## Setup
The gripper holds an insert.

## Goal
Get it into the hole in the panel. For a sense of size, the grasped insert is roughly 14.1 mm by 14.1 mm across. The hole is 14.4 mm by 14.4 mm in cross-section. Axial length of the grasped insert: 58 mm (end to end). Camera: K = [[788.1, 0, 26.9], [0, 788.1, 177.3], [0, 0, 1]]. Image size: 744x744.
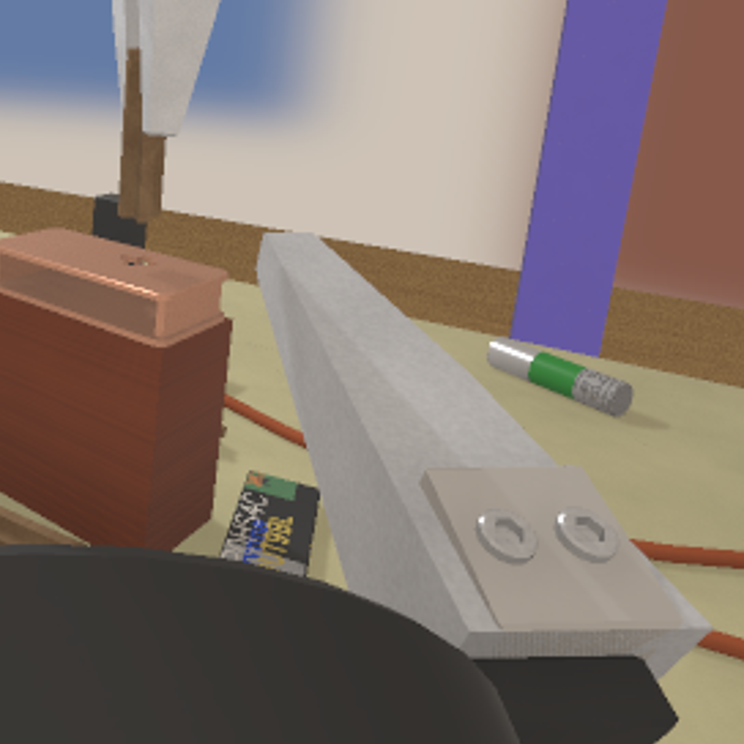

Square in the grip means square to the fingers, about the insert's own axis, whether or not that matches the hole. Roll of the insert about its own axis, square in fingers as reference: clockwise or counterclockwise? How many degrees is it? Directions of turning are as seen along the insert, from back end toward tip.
Hard to tell from this view: somewhere between 13° clockwise and 19° counterclockwise. A closer look or another angle would help.

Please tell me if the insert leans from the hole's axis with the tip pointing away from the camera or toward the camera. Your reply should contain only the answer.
Away

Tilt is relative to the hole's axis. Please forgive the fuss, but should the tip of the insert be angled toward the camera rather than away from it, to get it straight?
Yes

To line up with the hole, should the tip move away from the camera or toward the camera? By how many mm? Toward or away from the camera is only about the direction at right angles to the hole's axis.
Hard to tell from this view: somewhere between 9.0 mm toward and 7.0 mm away. A closer look or another angle would help.
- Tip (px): (138, 215)
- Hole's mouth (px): (138, 260)
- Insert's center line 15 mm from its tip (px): (141, 174)
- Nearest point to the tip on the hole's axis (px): (142, 214)
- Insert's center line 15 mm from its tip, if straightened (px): (142, 172)
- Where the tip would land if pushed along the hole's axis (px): (135, 261)
